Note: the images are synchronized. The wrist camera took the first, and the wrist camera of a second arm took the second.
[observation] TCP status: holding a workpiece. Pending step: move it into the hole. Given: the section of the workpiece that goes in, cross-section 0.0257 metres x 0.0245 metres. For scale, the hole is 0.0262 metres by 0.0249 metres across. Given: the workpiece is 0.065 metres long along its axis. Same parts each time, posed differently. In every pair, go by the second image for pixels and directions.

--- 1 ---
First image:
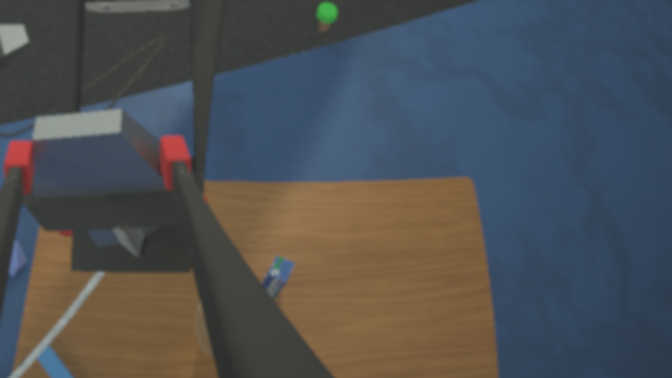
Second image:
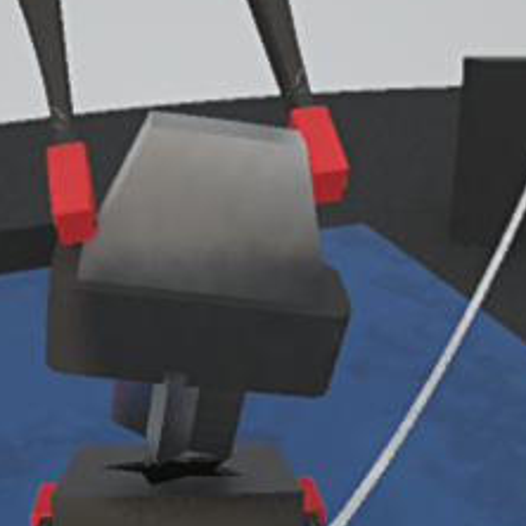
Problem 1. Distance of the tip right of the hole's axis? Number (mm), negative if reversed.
-0.1
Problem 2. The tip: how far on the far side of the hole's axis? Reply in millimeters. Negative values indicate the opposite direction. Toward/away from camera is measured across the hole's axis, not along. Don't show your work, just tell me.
3.5
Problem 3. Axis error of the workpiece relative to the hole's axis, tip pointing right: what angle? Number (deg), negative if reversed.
-8.5

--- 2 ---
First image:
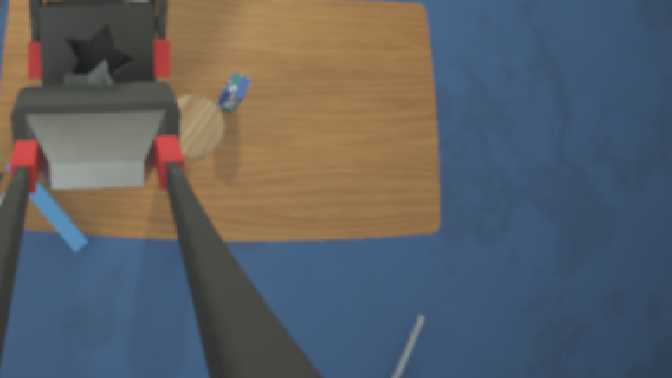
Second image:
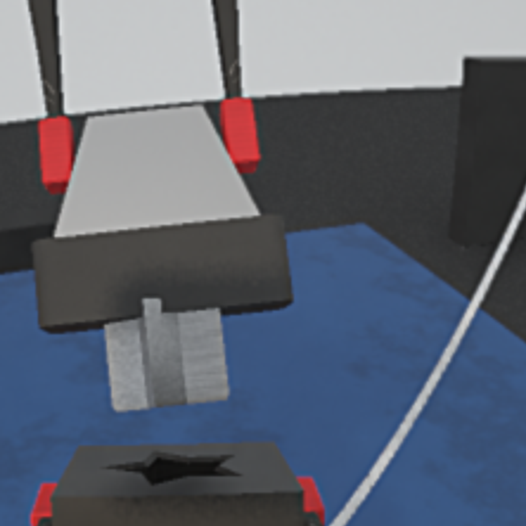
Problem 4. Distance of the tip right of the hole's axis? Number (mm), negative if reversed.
0.2
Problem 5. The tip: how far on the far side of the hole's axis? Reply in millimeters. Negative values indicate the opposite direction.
9.8
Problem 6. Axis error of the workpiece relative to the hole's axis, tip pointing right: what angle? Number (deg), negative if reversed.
5.0

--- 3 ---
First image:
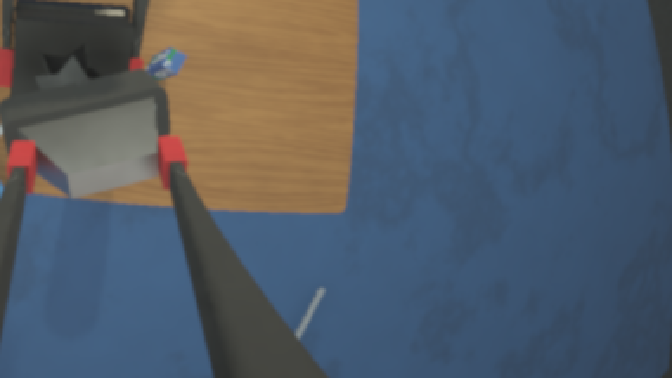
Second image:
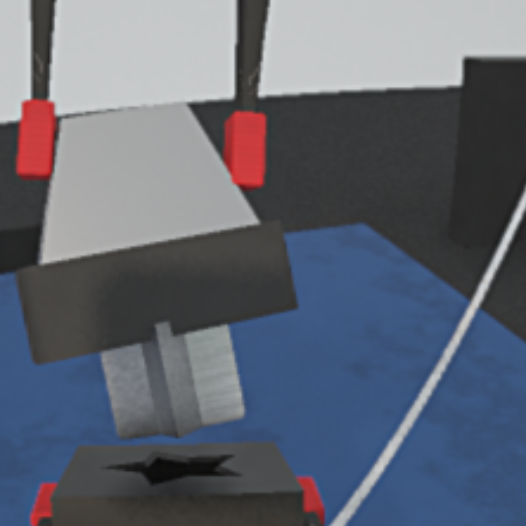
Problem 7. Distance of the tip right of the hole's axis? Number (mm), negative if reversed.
1.5
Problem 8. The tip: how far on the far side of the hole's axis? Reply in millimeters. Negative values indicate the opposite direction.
1.5
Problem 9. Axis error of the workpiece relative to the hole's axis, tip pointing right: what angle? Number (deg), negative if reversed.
10.2

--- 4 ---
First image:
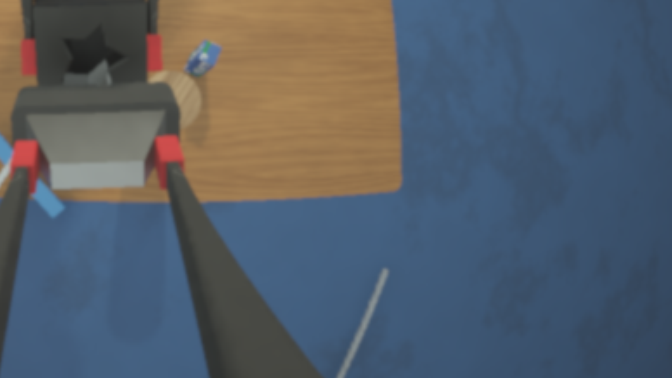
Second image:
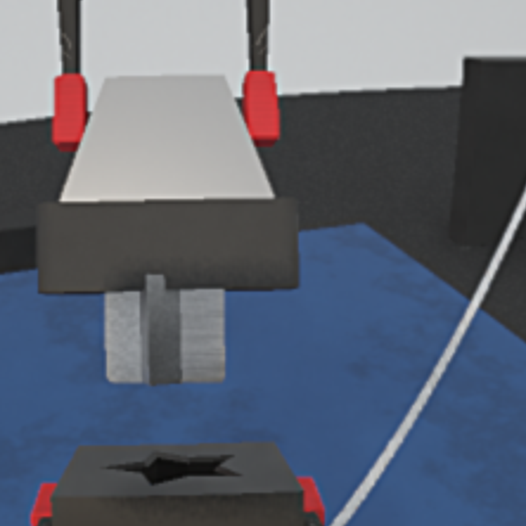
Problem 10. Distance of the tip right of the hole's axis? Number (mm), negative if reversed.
-0.8
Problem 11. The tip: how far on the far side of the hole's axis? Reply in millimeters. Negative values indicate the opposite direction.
8.4
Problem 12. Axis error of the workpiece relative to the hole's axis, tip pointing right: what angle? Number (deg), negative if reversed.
0.0
